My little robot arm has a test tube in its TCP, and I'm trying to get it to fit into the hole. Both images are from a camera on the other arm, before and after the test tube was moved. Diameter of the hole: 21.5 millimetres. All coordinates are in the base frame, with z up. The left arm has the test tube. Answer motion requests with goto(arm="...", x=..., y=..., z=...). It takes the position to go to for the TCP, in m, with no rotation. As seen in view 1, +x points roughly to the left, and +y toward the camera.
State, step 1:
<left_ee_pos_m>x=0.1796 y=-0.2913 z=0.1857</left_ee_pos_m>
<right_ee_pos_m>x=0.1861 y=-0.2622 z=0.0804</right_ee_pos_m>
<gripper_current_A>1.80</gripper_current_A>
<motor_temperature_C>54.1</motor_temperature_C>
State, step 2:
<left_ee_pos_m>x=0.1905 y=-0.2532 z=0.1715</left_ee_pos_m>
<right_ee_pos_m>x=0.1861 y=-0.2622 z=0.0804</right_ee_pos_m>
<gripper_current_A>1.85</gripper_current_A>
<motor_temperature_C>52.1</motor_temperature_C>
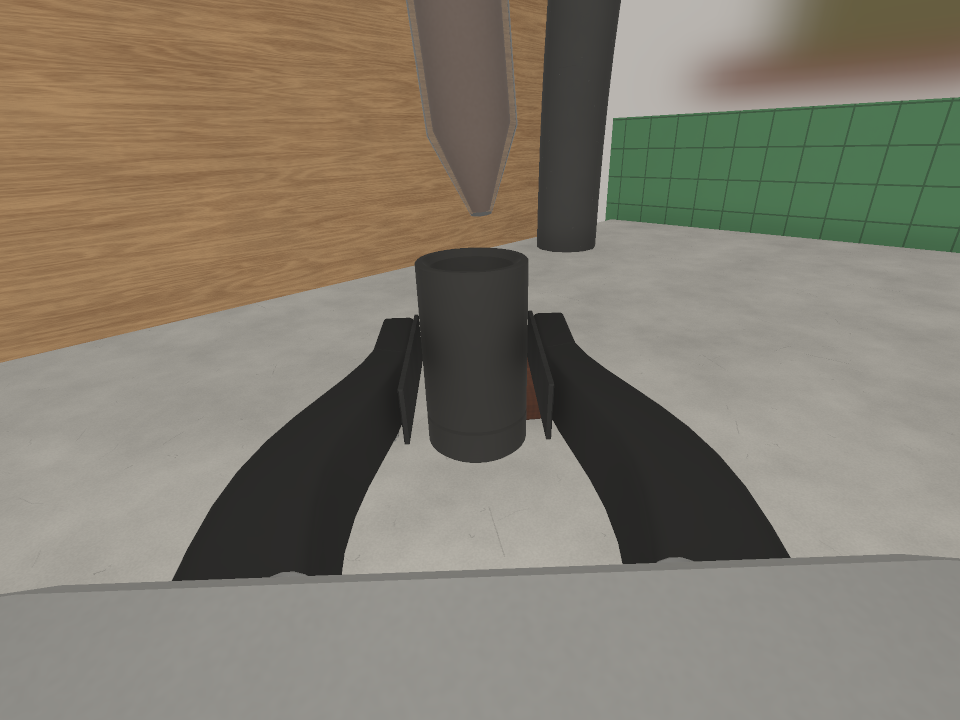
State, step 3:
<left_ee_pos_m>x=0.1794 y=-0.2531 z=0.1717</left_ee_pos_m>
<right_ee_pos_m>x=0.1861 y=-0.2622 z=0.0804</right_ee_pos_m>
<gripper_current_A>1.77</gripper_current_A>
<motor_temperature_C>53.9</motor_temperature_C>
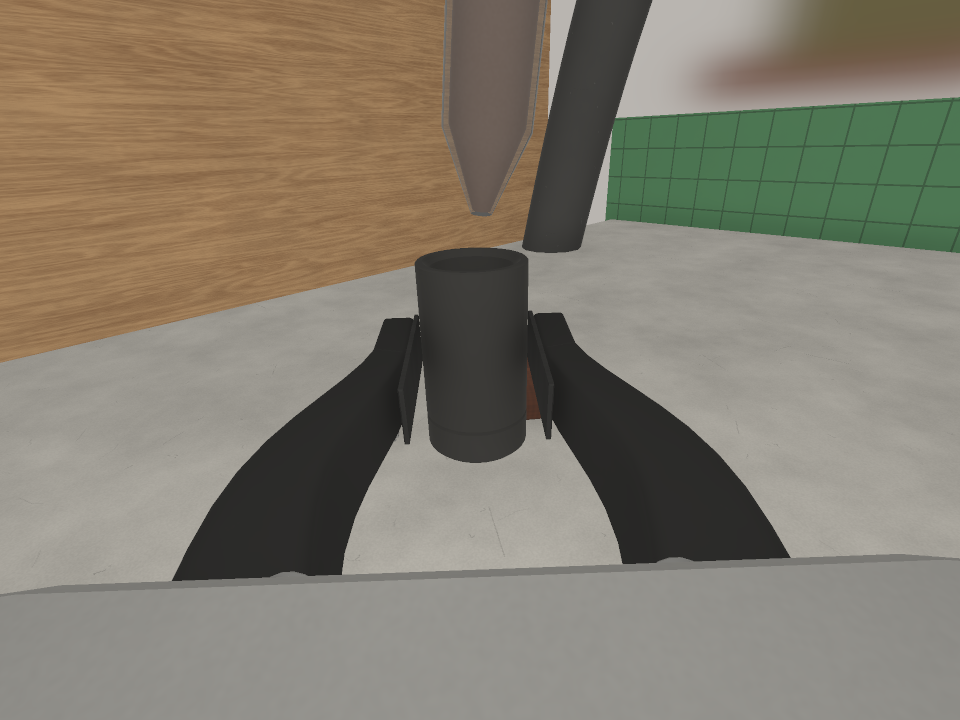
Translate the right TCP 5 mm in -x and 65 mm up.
goto(arm="right", x=0.1811, y=-0.2622, z=0.1454)

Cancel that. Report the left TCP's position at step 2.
x=0.1905 y=-0.2532 z=0.1715
